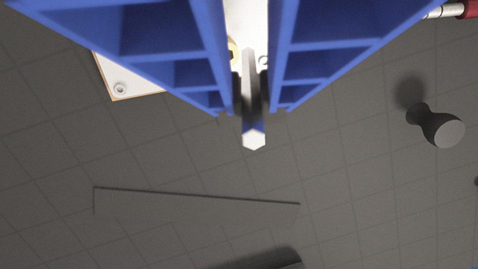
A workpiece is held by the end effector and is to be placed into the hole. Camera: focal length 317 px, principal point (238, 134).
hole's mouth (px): (227, 55)
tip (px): (248, 53)
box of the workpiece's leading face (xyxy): [241, 46, 254, 60]
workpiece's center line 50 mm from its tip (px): (251, 108)
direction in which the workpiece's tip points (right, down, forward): [0.00, -0.54, 0.84]
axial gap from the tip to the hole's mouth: 1.17 cm
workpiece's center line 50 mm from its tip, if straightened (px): (273, 108)
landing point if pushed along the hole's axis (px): (244, 45)

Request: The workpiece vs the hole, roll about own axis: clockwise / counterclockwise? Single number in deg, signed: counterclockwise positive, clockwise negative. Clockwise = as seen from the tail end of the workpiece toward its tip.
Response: -4

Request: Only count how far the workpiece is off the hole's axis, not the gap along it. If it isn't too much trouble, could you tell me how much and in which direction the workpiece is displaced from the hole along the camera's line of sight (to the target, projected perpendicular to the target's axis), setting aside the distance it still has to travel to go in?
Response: 1.5 mm toward the camera

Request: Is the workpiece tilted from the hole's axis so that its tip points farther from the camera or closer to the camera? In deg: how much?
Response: farther, 3°

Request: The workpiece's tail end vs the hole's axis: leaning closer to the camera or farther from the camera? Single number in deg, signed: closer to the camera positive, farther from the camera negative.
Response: 3

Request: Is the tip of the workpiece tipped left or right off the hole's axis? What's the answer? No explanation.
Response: right

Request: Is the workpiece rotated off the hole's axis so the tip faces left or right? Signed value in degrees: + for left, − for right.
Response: -7
